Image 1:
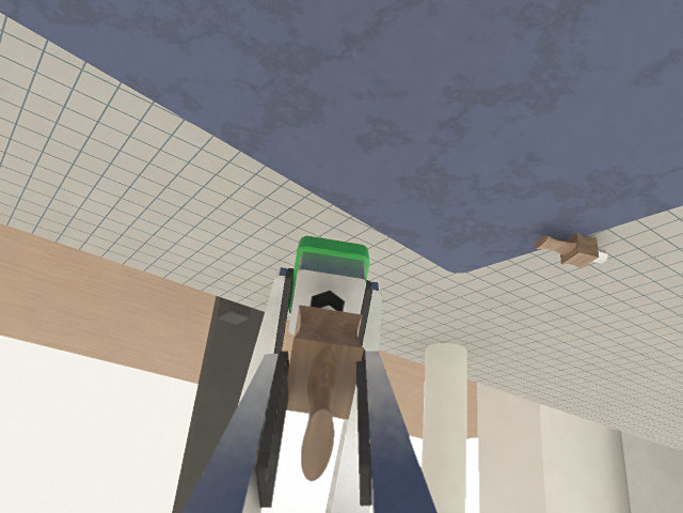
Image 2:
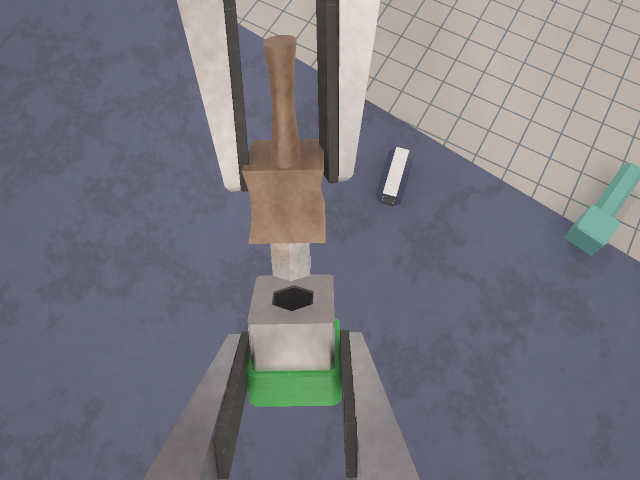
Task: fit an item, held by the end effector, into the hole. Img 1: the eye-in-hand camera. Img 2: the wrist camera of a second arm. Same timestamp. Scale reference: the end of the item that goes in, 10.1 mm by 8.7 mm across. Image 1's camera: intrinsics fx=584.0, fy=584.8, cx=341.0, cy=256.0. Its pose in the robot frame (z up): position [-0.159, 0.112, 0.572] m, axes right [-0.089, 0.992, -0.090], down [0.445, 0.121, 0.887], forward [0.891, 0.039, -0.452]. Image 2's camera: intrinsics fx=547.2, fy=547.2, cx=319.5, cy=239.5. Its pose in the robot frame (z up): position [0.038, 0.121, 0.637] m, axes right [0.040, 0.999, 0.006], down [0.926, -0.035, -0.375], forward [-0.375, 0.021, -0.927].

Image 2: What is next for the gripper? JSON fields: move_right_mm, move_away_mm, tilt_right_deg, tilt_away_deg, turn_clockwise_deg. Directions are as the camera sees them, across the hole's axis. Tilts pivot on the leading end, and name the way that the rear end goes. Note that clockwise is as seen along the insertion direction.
{"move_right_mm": -0.1, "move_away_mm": 0.1, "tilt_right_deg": 0, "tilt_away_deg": 0, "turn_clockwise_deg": 0}

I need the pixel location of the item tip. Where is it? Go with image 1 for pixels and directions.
(326, 320)

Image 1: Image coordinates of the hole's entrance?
(326, 307)

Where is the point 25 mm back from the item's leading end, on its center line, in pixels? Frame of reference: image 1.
(322, 370)

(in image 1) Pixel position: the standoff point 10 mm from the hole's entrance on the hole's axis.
(325, 324)

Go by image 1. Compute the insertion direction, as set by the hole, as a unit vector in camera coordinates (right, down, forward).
[0.01, -0.38, 0.92]

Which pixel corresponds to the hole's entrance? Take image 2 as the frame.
(292, 297)

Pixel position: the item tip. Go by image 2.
(291, 270)

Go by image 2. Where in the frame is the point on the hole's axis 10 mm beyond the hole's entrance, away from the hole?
(291, 262)

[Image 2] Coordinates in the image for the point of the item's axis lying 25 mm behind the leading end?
(286, 170)

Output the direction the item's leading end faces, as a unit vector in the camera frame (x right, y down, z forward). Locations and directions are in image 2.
[0.02, 0.89, 0.46]

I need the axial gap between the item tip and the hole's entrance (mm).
7.7

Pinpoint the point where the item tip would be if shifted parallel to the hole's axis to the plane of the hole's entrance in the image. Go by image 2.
(293, 297)

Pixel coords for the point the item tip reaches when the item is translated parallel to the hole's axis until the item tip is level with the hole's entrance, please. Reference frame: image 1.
(327, 307)
